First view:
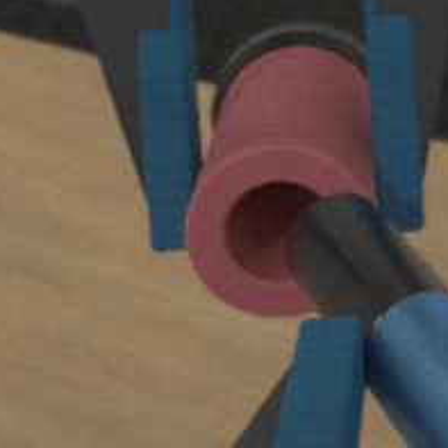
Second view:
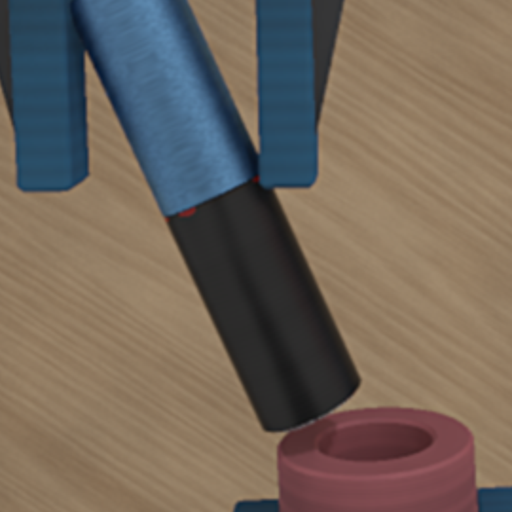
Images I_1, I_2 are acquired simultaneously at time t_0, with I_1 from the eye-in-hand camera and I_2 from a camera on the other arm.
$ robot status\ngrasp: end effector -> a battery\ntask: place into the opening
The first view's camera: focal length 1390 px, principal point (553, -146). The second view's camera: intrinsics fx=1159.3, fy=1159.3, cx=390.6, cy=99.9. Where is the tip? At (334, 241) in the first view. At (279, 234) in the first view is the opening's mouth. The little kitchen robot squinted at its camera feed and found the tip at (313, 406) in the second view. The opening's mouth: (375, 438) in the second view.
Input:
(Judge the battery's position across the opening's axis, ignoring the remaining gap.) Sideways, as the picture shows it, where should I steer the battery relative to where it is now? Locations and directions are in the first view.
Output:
Further left

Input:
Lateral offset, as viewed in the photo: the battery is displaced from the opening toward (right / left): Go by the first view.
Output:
Right

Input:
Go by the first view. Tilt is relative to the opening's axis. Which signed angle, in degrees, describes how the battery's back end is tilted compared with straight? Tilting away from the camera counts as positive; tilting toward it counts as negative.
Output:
-4°

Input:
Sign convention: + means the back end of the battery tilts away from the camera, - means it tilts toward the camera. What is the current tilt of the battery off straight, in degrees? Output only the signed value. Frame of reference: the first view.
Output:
-4

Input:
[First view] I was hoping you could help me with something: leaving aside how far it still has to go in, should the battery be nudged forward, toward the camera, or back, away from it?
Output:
back

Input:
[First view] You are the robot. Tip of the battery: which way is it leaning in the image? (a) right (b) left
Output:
b

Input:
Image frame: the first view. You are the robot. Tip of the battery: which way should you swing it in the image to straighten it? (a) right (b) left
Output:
a

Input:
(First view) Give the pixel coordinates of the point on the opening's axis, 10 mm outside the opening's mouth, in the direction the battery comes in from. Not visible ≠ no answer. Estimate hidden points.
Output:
(270, 283)

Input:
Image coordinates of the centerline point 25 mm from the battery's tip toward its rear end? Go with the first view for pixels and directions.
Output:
(431, 364)

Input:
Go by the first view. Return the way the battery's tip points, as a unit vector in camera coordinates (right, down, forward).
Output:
[-0.46, -0.17, 0.87]

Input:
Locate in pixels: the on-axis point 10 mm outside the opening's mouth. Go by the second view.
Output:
(369, 335)

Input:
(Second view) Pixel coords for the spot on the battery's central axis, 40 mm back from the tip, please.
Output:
(135, 22)

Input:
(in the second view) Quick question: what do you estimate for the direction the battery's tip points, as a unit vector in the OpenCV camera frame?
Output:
[0.41, 0.91, 0.06]

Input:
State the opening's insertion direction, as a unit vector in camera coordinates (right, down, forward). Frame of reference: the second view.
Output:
[0.05, 1.00, 0.06]

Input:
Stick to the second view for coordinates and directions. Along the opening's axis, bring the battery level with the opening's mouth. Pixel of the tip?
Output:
(315, 443)

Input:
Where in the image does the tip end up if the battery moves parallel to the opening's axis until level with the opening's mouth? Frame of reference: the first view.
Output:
(336, 224)

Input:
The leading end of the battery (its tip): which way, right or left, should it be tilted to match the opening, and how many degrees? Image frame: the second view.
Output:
Left, 21°

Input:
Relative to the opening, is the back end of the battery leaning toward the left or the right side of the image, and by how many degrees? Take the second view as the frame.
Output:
Toward the left side, 21 degrees

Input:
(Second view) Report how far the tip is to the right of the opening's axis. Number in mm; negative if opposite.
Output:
-5.7

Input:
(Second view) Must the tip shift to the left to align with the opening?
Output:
no
